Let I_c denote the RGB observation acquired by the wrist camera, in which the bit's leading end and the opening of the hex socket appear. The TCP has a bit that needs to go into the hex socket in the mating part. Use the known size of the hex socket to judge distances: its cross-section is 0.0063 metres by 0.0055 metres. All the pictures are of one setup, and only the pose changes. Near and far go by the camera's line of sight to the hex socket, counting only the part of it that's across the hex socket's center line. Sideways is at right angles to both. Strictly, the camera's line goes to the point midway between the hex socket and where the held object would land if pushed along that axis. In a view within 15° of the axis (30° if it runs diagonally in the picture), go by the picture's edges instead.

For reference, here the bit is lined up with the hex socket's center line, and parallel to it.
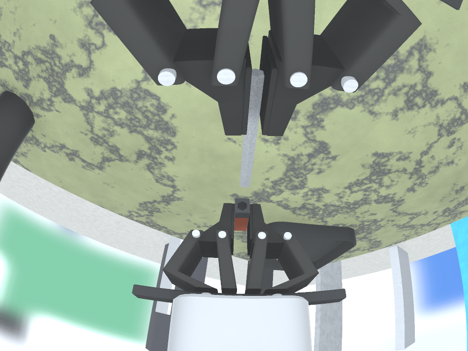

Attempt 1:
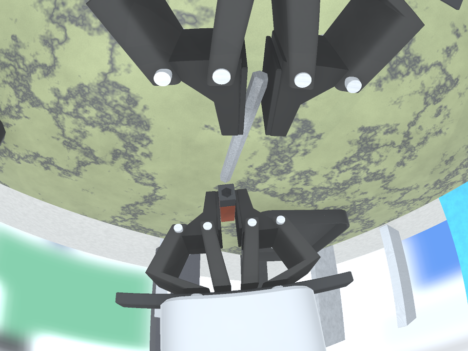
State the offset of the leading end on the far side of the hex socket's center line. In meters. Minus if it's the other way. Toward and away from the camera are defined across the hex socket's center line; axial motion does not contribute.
+0.0031

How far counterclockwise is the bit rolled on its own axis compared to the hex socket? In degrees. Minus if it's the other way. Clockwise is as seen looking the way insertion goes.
0

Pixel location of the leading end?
(224, 178)

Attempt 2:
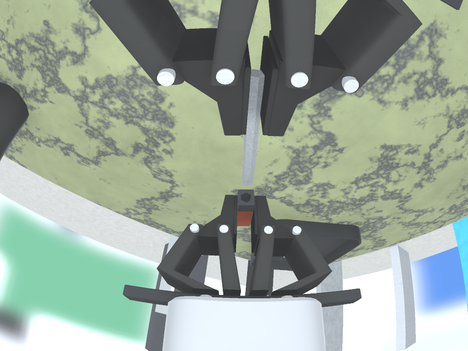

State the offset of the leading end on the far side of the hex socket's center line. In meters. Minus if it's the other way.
+0.0038

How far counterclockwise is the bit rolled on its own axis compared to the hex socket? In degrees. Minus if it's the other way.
+16

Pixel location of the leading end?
(247, 181)

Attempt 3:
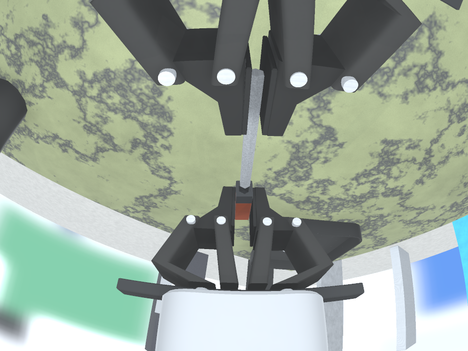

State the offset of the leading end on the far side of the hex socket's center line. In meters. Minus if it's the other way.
0.0000

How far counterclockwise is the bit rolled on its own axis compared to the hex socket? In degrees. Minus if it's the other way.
0

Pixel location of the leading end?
(244, 184)

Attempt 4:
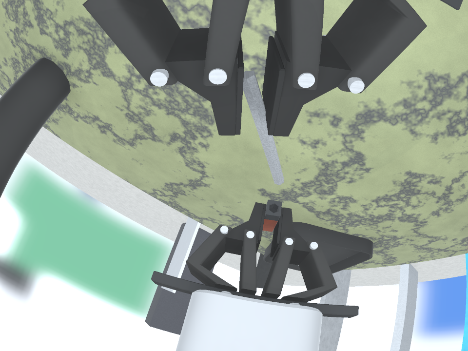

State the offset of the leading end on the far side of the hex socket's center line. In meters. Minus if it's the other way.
+0.0036

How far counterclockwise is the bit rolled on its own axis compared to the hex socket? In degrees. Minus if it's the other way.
+10

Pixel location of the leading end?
(279, 180)

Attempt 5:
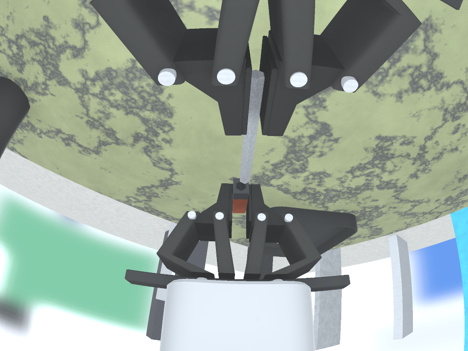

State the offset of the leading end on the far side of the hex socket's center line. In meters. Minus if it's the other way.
-0.0030

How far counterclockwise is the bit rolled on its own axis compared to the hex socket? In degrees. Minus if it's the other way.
0

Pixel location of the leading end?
(244, 179)

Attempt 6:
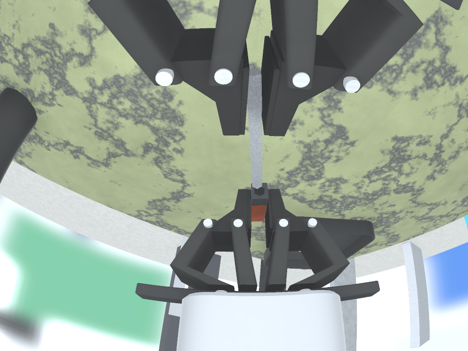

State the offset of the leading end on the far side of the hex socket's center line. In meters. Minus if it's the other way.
+0.0001

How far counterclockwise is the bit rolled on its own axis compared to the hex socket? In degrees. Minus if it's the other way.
-2

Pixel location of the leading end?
(257, 184)
